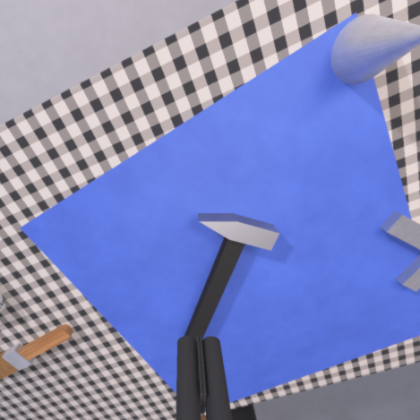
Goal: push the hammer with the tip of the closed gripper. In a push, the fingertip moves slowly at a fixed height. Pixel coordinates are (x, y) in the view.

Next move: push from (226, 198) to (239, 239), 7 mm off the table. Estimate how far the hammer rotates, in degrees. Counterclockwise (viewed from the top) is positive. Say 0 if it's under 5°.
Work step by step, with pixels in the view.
In the view, it goes mostly down.
The center of mass is at (238, 238).
The push's line passes through the center of mass.
Pushing down, through the center of mass, slides it with almost no turn.
Answer: 0
